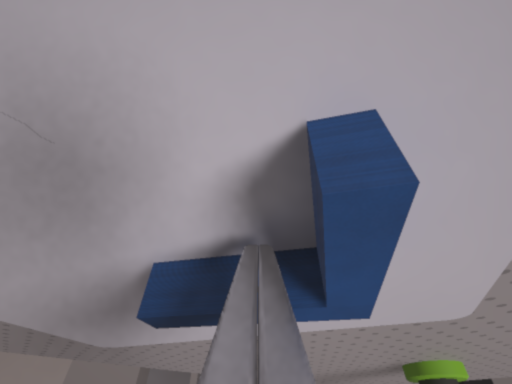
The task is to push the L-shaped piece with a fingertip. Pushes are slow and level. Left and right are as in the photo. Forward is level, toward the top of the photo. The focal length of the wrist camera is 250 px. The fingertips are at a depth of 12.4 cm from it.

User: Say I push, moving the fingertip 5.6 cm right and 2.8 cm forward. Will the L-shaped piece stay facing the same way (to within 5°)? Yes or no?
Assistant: No
